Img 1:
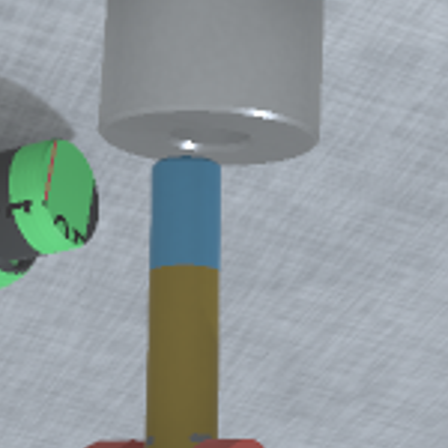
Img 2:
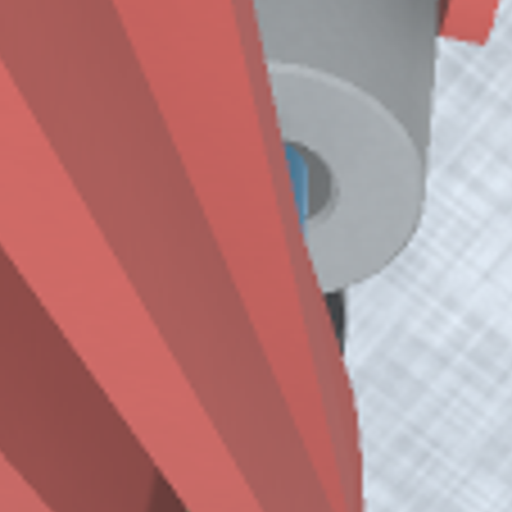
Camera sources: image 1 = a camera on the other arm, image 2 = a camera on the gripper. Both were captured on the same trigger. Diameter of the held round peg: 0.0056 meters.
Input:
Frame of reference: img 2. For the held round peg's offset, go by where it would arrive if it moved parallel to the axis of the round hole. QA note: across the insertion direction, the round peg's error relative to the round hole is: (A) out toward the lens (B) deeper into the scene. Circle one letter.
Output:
A
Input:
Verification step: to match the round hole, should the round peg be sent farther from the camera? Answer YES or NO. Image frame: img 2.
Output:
YES
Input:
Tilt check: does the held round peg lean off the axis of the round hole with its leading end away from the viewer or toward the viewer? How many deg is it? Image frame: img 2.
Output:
away, 1°
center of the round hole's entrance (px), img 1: [209, 139]
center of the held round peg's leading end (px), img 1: [186, 163]
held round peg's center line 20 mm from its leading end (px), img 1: [182, 408]
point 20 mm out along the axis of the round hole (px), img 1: [196, 377]
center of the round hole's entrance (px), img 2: [276, 187]
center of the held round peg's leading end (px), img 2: [262, 171]
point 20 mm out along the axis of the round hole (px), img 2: [248, 412]
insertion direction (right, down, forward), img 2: [-0.01, -0.77, 0.64]
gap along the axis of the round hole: 3.0 mm
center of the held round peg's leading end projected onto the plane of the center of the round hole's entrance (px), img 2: [266, 139]
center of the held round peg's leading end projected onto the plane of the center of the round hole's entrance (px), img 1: [188, 128]
